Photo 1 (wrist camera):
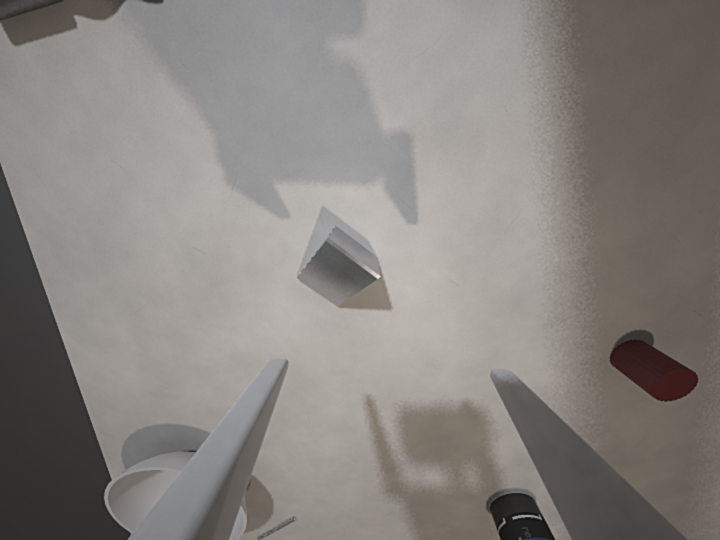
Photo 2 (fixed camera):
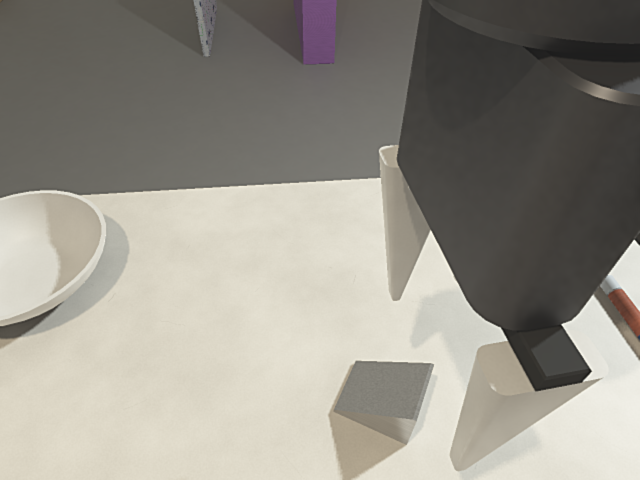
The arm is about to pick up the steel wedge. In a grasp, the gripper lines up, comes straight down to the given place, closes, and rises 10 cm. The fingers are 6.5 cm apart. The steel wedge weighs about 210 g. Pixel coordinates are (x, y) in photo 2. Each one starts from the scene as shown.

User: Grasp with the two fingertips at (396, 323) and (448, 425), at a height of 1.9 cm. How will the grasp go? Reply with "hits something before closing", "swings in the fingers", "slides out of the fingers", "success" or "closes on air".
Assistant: slides out of the fingers

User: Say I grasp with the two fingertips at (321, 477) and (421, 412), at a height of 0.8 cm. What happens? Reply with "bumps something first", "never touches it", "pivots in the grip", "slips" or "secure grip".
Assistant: bumps something first
